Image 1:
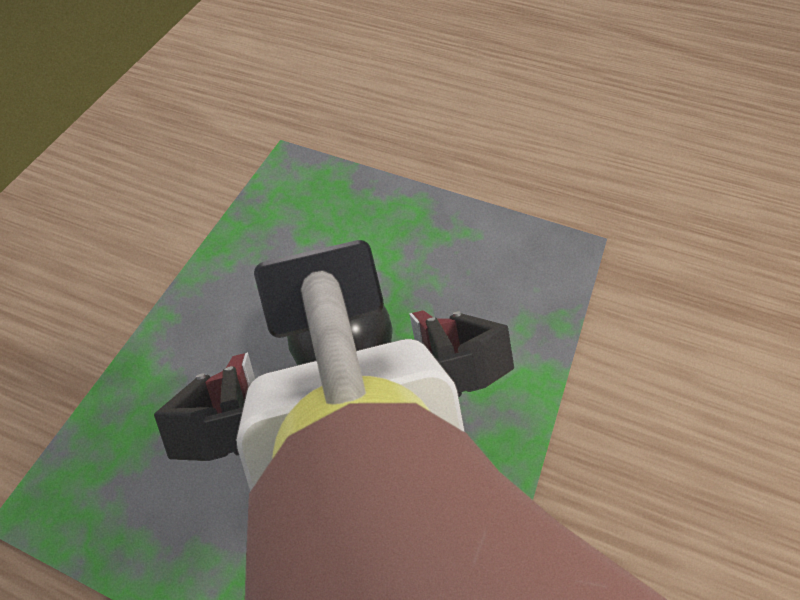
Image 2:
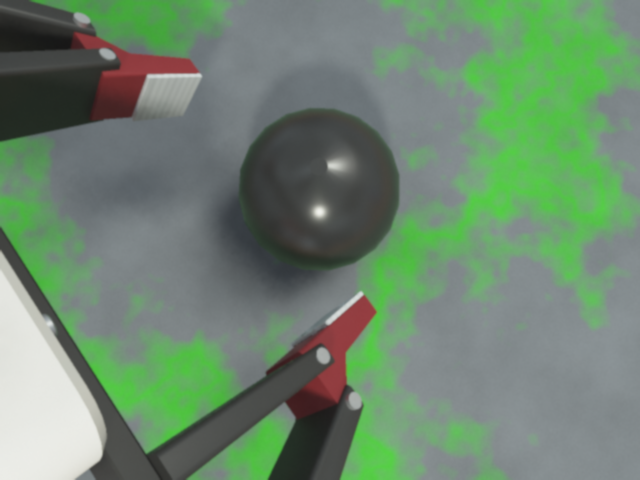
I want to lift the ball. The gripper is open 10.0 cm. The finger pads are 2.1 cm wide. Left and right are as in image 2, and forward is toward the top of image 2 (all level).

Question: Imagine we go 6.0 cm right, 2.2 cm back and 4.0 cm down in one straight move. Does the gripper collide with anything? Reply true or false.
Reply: true
